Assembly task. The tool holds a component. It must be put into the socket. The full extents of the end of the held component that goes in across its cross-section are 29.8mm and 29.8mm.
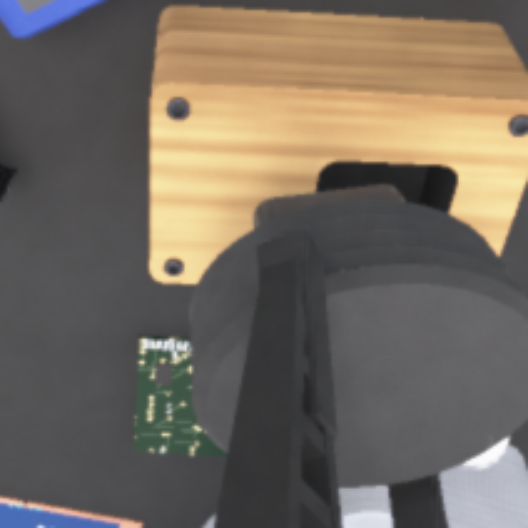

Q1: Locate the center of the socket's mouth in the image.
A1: (379, 219)
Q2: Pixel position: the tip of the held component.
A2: (328, 252)
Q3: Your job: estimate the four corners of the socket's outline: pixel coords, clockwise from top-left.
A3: (320, 159), (463, 165), (431, 272), (302, 268)
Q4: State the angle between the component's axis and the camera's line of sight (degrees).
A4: 28
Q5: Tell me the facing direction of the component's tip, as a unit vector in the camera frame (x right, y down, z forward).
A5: [-0.06, -0.44, 0.89]
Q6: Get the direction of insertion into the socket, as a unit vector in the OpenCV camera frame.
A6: [-0.02, -0.65, 0.76]
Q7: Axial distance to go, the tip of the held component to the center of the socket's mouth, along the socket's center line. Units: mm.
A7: 14.9 mm
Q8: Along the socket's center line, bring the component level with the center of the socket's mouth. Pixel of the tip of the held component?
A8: (321, 207)
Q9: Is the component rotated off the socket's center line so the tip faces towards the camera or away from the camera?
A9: Away
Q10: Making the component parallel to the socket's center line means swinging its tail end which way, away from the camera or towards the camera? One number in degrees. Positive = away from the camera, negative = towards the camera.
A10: 14
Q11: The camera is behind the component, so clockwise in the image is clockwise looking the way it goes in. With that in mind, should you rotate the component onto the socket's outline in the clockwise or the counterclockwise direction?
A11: Rotate it in the clockwise direction.
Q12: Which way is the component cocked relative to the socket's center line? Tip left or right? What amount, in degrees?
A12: 6° left
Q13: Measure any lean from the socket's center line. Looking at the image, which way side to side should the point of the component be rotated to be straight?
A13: Right
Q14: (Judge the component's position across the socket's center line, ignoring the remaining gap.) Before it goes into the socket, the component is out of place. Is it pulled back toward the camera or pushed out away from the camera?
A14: Pulled back
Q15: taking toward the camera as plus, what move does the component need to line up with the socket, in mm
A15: -6.4 mm
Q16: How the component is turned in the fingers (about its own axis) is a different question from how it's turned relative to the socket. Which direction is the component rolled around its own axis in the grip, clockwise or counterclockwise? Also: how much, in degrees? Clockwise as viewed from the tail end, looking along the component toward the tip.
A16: 24° clockwise
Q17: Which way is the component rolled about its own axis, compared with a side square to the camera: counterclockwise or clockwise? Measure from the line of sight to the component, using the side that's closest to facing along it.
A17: Clockwise
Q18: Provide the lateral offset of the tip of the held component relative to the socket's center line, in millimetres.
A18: 13.5
